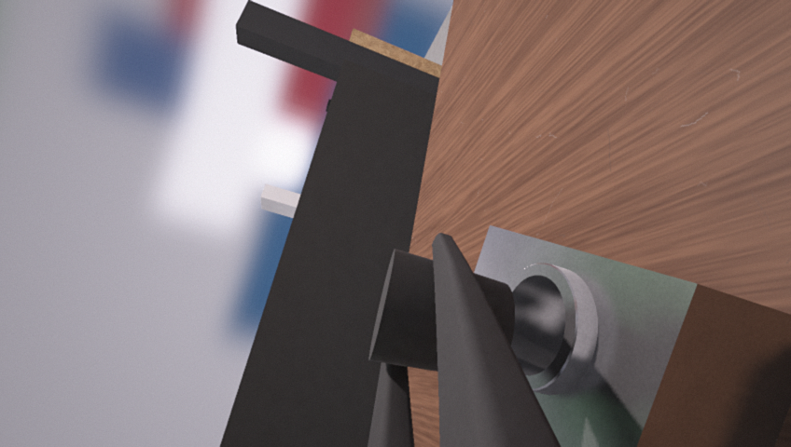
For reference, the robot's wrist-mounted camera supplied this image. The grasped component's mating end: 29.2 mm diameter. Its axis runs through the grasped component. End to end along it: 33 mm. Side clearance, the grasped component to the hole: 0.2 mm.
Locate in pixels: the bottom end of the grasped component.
(495, 328)
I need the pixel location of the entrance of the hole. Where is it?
(529, 323)
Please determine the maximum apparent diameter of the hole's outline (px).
101 px
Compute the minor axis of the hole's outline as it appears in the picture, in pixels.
63 px
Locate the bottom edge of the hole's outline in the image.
(520, 373)
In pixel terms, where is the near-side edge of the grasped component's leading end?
(513, 334)
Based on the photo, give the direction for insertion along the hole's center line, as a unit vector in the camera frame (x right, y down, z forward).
[0.93, 0.28, 0.23]
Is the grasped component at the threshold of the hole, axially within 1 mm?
No
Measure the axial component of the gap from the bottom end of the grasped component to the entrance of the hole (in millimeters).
12.8 mm
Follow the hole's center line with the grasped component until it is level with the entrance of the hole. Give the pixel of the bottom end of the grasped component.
(533, 338)
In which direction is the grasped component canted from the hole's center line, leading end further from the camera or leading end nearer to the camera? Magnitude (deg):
Nearer, 12 deg
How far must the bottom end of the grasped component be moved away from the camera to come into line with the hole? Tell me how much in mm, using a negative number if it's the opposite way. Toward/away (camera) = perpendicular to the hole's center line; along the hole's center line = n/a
3.0
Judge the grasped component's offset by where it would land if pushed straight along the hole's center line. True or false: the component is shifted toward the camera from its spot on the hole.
True
